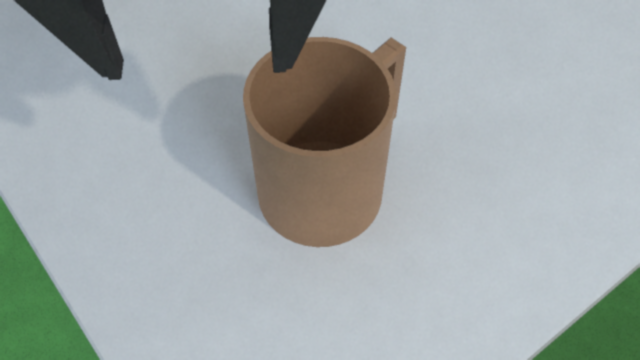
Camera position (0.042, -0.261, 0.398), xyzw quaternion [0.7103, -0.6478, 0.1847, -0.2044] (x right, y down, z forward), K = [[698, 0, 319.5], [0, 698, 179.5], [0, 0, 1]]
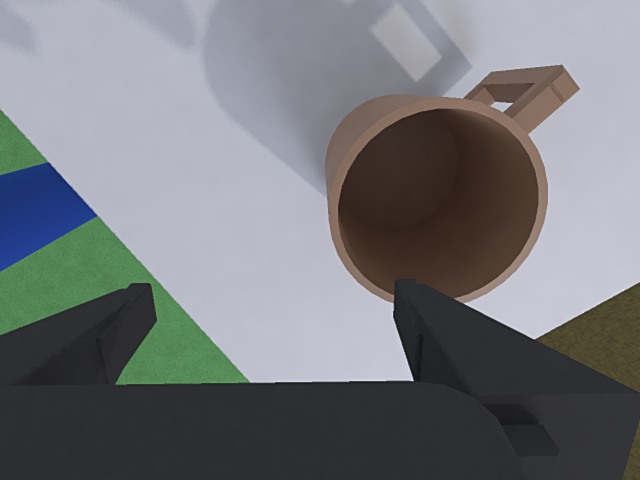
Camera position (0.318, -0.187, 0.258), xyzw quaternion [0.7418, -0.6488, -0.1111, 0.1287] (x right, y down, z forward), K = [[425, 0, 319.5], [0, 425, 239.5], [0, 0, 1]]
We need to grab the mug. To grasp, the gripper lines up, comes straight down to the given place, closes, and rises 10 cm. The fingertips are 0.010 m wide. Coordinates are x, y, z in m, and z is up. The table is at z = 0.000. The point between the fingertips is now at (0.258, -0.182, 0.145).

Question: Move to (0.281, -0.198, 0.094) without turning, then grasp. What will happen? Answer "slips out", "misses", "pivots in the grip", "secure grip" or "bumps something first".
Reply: secure grip

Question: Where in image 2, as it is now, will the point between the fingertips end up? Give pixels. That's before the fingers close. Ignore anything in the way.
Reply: (334, 193)
